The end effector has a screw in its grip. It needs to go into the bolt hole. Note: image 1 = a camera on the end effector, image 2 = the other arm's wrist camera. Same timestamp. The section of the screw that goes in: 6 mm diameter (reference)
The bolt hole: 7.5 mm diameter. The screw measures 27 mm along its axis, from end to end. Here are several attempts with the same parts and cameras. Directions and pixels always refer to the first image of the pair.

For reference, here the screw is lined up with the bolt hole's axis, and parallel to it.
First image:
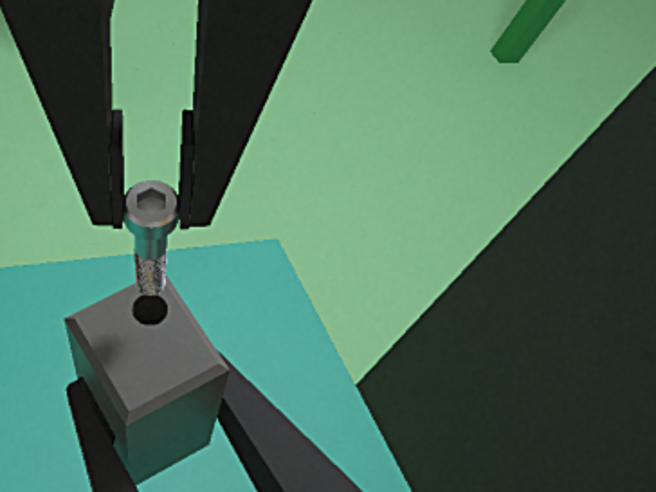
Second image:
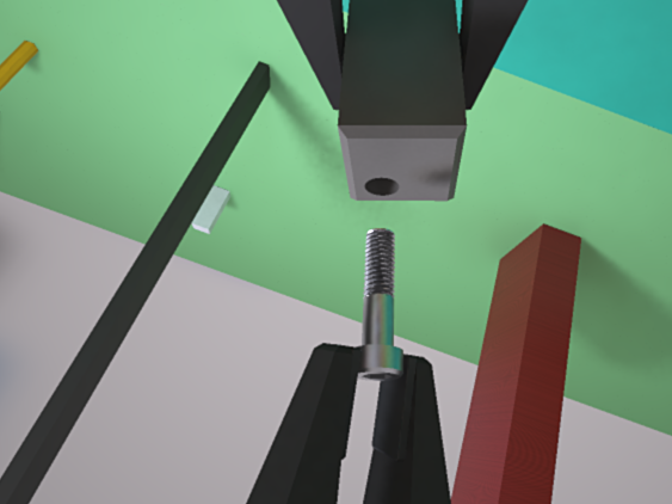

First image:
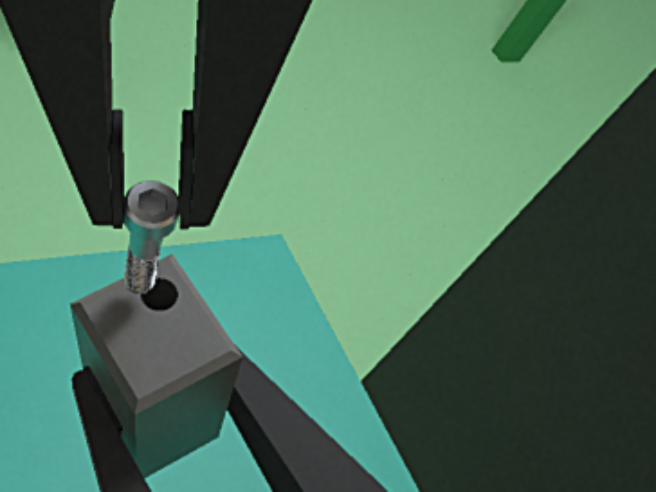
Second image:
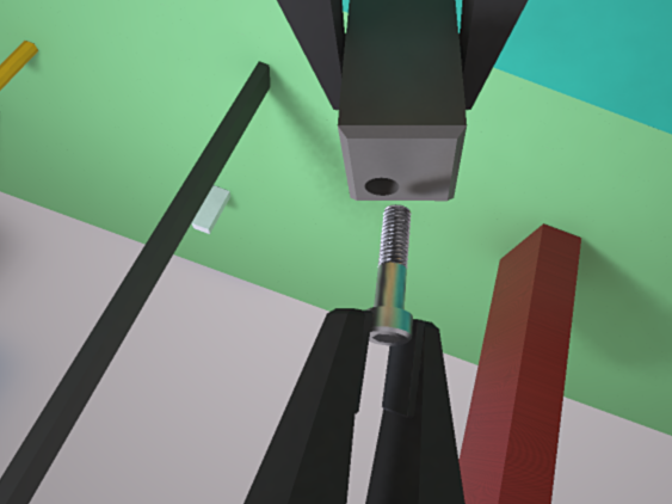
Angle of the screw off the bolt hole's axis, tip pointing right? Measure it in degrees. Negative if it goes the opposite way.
-5
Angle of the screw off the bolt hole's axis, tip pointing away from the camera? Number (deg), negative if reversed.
+1
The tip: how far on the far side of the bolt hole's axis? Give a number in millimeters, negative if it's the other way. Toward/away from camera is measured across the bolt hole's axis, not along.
+0.3
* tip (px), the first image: [138, 281]
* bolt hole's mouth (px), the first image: [159, 294]

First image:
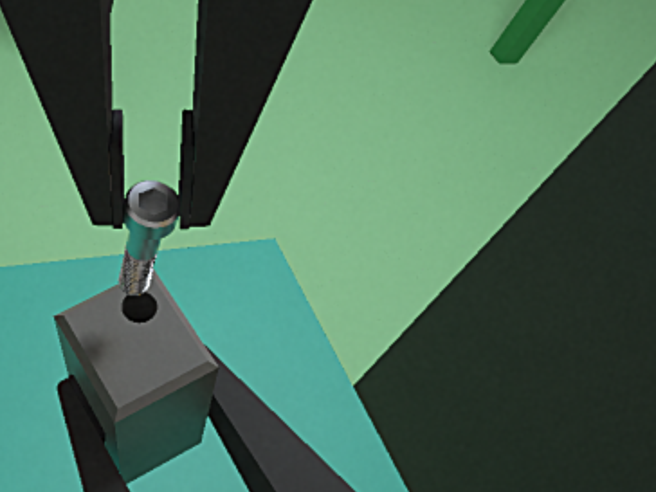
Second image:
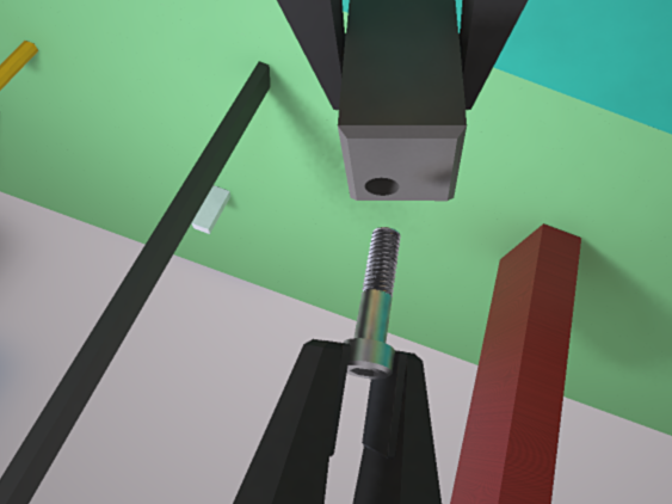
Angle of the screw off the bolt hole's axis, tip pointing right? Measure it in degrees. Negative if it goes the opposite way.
-8
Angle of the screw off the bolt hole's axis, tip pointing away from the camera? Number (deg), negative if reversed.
0
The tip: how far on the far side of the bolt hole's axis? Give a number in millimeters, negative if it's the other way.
-0.5
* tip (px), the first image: [133, 283]
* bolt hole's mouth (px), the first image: [139, 306]

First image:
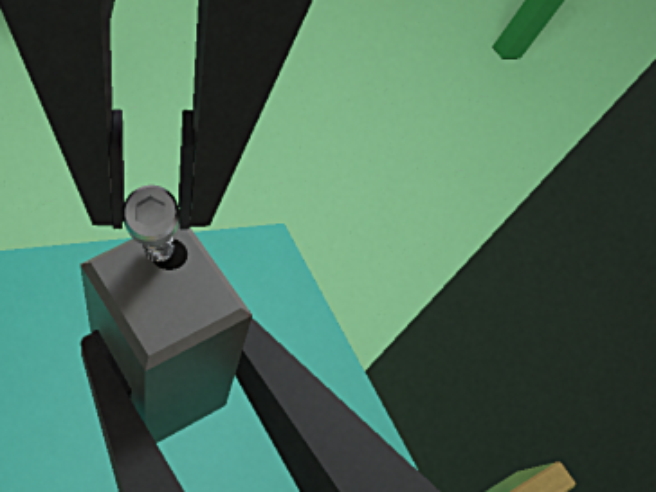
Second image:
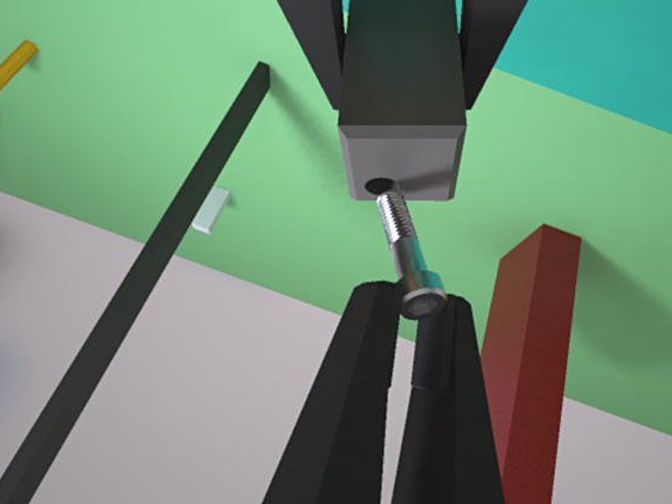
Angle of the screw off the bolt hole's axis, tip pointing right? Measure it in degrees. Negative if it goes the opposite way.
+3
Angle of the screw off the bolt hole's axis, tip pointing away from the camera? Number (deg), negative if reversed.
+20
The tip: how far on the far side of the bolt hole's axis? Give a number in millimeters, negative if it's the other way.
-0.1
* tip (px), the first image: [158, 247]
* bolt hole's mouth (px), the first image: [169, 254]

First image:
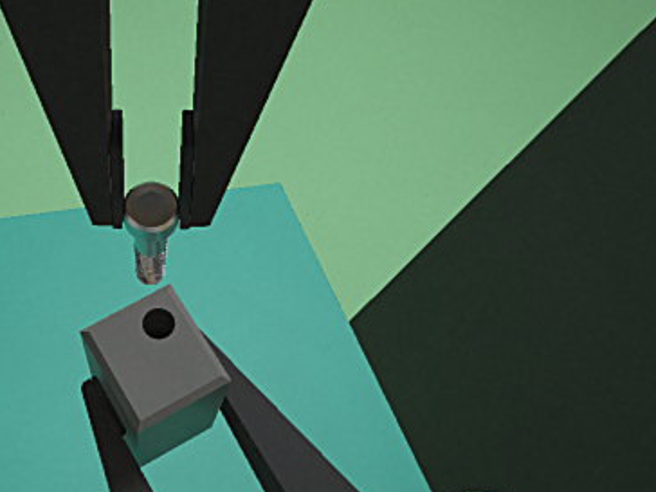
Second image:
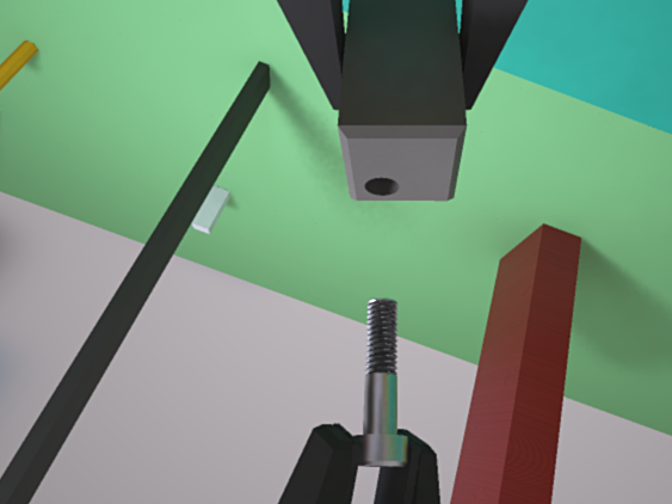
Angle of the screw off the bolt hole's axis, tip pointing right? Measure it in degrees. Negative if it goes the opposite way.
0
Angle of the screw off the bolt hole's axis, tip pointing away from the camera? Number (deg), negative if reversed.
0
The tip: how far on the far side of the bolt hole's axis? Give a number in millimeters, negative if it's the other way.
+2.1
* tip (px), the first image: [150, 271]
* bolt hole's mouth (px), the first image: [158, 323]

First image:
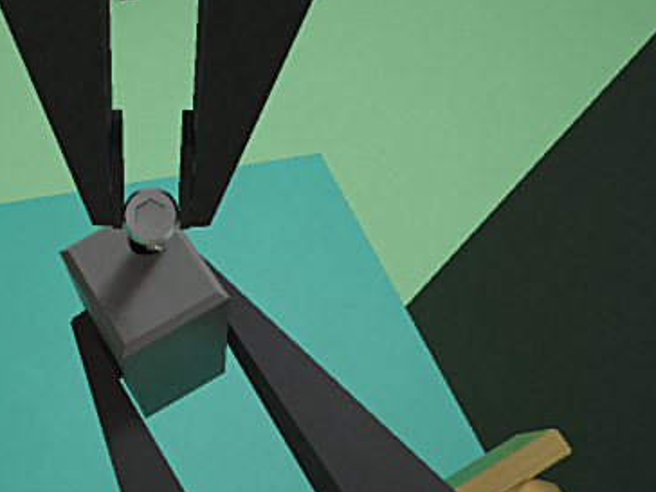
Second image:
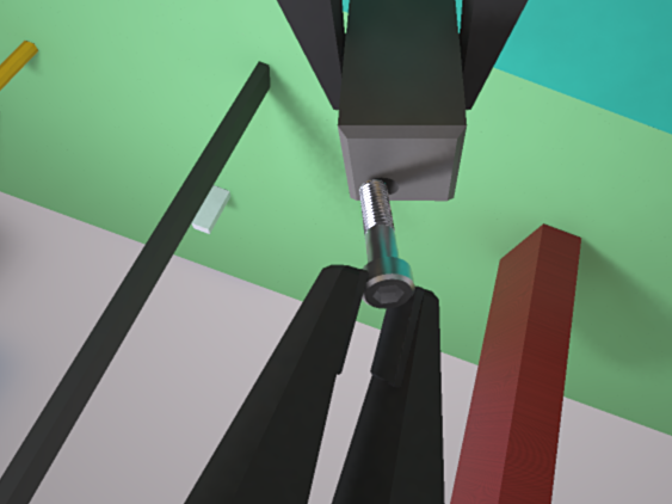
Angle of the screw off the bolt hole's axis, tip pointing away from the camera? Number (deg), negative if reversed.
+19
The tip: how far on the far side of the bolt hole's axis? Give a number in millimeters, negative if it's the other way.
-0.7
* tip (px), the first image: [156, 236]
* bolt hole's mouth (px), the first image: [145, 238]
